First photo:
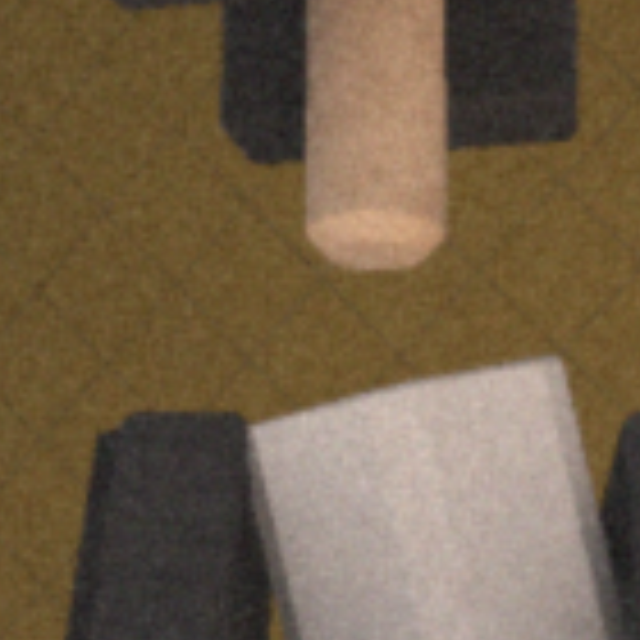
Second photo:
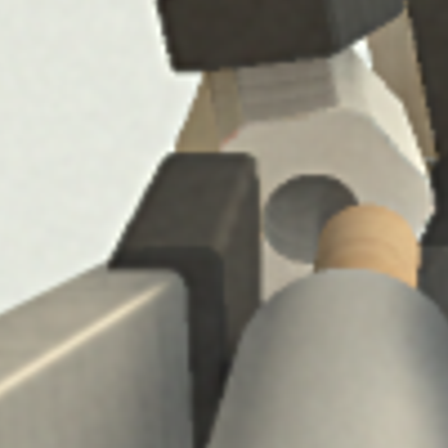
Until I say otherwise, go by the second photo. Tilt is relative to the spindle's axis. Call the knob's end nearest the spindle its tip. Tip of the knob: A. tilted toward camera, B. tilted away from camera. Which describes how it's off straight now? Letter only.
B
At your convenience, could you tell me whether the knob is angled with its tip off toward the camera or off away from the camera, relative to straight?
Away
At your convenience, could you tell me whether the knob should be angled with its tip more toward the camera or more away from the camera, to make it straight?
Toward
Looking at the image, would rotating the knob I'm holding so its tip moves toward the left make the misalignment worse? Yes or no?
No
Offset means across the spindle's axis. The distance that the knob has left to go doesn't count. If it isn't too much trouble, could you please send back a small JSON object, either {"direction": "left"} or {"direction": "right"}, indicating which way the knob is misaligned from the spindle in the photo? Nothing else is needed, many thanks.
{"direction": "left"}
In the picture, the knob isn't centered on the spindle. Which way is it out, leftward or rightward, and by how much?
Leftward, 5 mm
